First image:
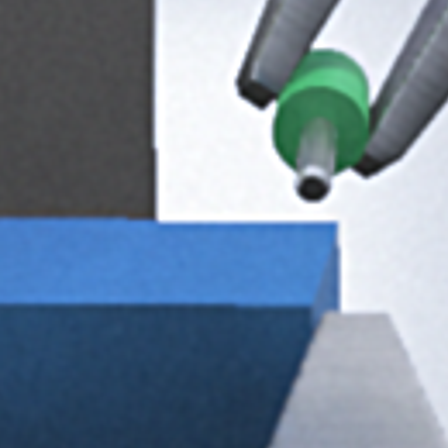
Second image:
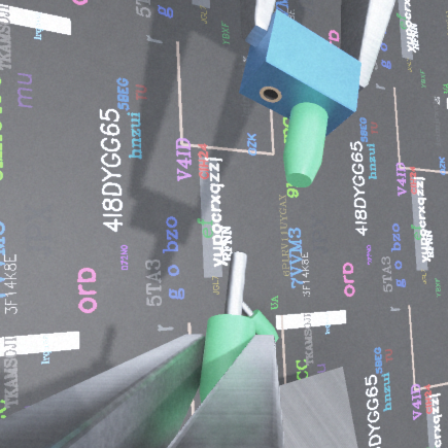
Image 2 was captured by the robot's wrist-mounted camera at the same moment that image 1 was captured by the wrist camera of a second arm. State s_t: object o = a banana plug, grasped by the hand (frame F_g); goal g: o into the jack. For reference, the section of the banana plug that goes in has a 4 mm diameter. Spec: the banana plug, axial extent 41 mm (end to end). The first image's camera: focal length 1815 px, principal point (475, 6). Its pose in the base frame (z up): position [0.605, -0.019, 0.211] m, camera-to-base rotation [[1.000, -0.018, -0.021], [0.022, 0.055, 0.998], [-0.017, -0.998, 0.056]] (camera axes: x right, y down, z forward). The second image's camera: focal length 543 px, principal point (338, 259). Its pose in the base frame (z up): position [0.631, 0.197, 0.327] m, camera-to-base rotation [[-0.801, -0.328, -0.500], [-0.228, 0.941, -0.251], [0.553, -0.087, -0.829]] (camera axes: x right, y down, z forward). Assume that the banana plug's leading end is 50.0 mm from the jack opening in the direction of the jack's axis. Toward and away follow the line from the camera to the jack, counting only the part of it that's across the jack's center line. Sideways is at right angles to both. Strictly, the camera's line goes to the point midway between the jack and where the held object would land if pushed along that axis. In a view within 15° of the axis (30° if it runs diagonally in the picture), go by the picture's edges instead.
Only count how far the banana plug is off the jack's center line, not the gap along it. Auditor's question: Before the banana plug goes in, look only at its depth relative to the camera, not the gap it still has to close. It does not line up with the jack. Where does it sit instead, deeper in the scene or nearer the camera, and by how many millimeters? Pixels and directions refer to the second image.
Deeper in the scene, 1.0 mm
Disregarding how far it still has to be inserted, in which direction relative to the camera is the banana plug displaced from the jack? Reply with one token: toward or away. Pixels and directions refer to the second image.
away
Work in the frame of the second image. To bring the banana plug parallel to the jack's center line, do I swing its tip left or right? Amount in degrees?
Right, 5°
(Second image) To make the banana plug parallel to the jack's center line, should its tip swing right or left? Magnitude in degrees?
Right, 5°
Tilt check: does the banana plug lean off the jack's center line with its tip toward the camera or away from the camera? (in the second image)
Away
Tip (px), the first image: (312, 187)
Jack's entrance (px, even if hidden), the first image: (246, 353)
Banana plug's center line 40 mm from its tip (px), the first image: (326, 77)
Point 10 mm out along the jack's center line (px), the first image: (264, 309)
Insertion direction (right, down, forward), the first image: [-0.02, 0.17, -0.99]
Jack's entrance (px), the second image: (270, 94)
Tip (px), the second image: (239, 253)
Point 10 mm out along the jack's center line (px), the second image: (265, 122)
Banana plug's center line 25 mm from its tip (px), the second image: (229, 352)
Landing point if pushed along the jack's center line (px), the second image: (270, 96)
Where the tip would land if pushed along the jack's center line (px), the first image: (239, 364)
